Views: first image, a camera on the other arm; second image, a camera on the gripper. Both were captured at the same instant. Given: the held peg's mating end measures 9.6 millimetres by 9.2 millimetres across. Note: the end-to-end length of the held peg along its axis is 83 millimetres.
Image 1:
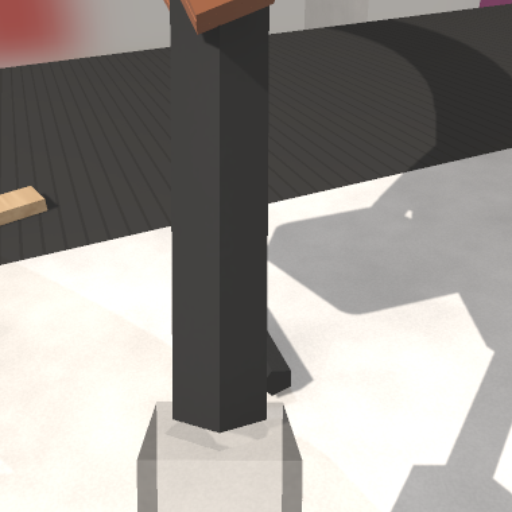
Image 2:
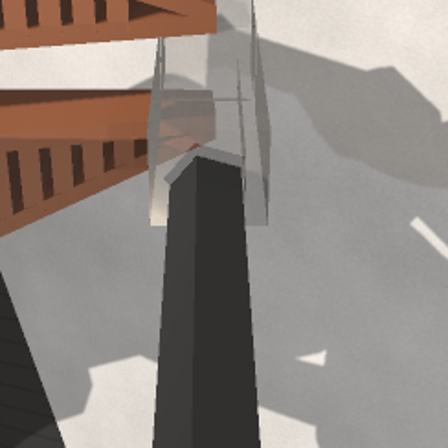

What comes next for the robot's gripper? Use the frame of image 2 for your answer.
It's lined up and straight, so push it straight in.
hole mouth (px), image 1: [219, 427]
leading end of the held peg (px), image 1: [219, 414]
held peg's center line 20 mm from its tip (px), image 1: [219, 224]
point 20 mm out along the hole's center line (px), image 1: [219, 237]
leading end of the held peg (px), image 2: [208, 186]
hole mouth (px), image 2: [208, 179]
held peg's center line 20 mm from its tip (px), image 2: [209, 316]
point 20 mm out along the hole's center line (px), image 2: [209, 305]
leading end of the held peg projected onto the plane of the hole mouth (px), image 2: [208, 179]
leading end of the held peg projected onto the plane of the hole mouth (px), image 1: [219, 427]
